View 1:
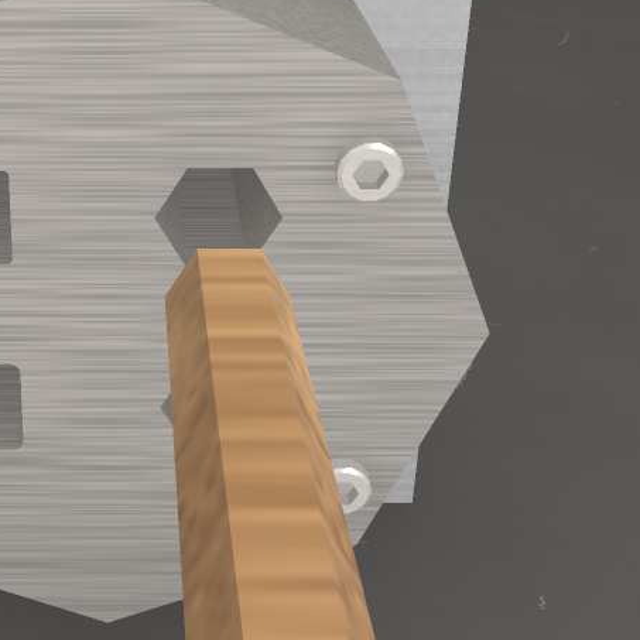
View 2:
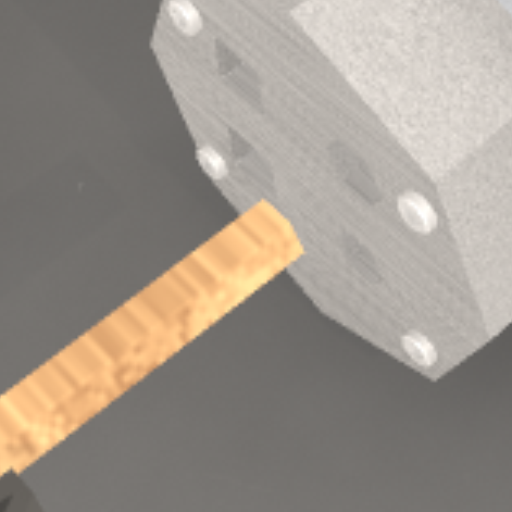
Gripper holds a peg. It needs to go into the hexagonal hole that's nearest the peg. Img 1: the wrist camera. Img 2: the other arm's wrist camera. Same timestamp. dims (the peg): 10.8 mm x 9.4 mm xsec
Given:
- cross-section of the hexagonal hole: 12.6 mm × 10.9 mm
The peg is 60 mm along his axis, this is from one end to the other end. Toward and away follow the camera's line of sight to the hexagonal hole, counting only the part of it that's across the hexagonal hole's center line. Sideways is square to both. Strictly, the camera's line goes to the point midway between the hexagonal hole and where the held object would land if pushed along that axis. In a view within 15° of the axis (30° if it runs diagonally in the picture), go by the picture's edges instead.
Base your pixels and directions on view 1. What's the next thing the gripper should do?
It's lined up and straight, so push it straight in.
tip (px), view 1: (227, 296)
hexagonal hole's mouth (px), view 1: (218, 218)
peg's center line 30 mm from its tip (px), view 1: (266, 550)
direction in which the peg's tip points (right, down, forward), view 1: [0.00, -0.37, 0.93]
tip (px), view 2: (278, 229)
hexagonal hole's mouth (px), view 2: (353, 173)
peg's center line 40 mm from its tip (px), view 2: (55, 399)
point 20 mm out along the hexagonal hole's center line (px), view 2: (248, 254)
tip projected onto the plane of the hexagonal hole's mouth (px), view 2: (351, 172)
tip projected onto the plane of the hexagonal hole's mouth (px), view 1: (215, 218)
